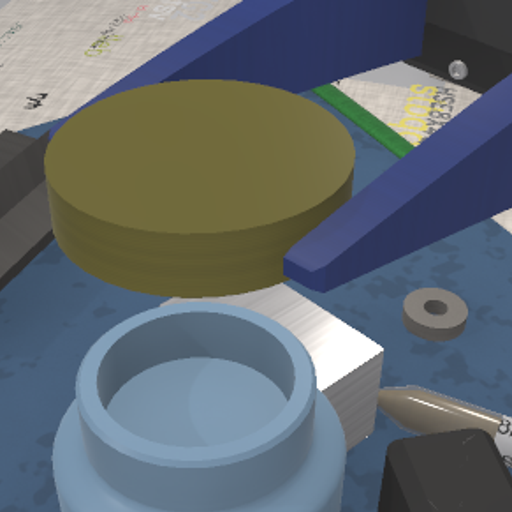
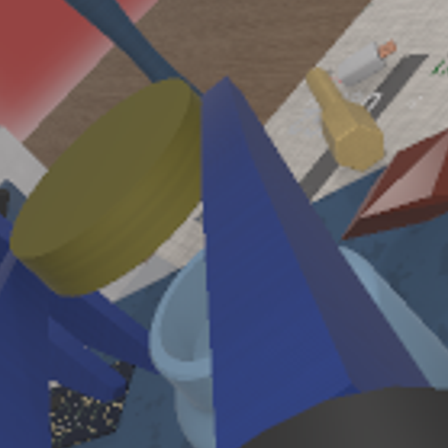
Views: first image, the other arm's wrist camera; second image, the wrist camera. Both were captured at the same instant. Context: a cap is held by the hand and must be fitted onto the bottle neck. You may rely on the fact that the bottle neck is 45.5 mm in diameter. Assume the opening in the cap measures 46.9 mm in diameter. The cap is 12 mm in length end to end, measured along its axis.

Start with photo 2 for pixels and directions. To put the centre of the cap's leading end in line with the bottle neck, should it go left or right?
left
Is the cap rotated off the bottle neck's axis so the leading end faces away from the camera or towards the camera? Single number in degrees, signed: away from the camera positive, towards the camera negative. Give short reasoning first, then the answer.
If it were straight, the cap would be seen about 68° from end-on
It's seen about 68° from end-on
Its tail end leans 68 - 68 = 0°
Answer: 0
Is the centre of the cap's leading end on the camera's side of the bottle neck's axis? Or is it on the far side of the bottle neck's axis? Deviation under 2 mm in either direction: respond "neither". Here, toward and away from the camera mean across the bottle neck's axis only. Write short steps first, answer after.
Photo 2: leading end at (135, 201), bottle neck at (221, 291)
Photo 1: leading end at (200, 207), bottle neck at (195, 374)
Let g be the gap along the axis, d the offset away from photo 2's camera, and s the offset to the right in photo 2
s ≈ 0.8 mm
In photo 2 it looks 25.7 mm out along the axis: 0.86 g + 0.5 d = 25.7
In photo 1 it looks 28.4 mm out along the axis: 0.74 g - 0.6 d + 0.31 s = 28.4
Solving: g = 33.3 mm, d = -5.9 mm
Answer: camera's side
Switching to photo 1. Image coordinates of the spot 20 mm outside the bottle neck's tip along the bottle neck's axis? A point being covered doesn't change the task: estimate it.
(192, 290)
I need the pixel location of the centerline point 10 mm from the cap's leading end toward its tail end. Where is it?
(199, 157)
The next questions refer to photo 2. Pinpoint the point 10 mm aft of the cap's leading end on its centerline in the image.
(104, 169)
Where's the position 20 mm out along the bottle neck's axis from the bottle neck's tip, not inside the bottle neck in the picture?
(164, 235)
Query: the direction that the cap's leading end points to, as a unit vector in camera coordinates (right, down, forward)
[0.66, 0.71, 0.24]
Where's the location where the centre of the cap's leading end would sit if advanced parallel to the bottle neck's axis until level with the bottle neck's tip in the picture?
(233, 299)
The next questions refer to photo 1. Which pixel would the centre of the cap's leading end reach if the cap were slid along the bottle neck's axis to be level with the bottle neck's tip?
(205, 353)
